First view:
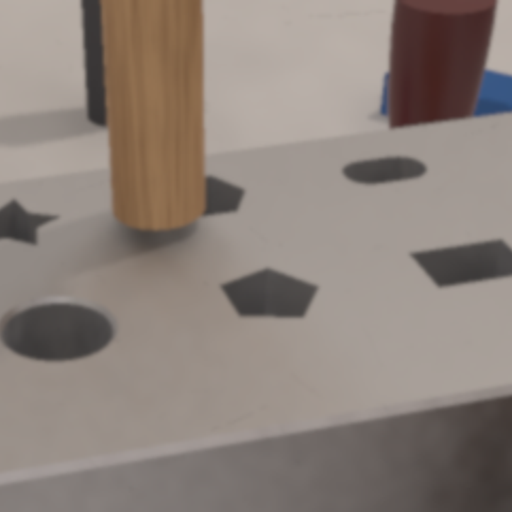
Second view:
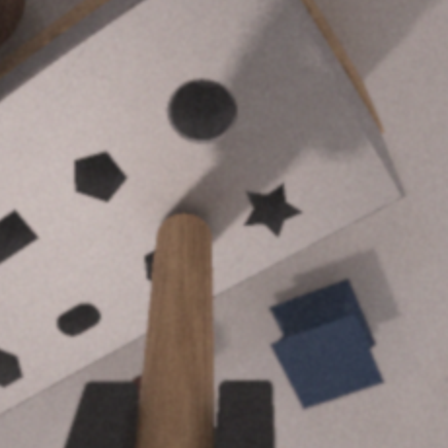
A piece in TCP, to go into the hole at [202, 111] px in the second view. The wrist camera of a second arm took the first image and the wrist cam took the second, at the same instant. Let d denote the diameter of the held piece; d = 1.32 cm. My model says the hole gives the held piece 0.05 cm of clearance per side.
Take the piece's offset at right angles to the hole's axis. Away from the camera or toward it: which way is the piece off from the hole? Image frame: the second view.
away

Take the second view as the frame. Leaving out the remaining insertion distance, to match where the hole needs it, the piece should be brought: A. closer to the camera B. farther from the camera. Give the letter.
A
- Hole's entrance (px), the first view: (57, 327)
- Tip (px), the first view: (158, 208)
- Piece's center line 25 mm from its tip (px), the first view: (153, 33)
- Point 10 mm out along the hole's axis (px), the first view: (55, 258)
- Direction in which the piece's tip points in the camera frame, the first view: [0.06, 0.79, 0.61]
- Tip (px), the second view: (184, 238)
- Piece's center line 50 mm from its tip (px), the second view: (178, 369)
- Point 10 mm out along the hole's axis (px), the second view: (199, 127)
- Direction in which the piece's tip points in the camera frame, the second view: [-0.03, -0.61, 0.79]
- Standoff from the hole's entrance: 2.0 mm
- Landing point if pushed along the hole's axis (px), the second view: (184, 234)
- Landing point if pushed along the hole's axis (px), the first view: (158, 221)
